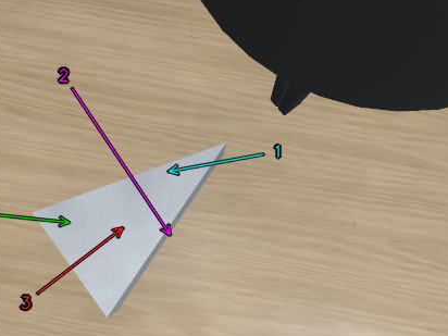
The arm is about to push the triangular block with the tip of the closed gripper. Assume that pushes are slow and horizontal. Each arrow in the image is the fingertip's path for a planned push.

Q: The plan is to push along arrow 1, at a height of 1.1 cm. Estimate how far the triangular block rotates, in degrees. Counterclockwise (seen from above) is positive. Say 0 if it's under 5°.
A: 27
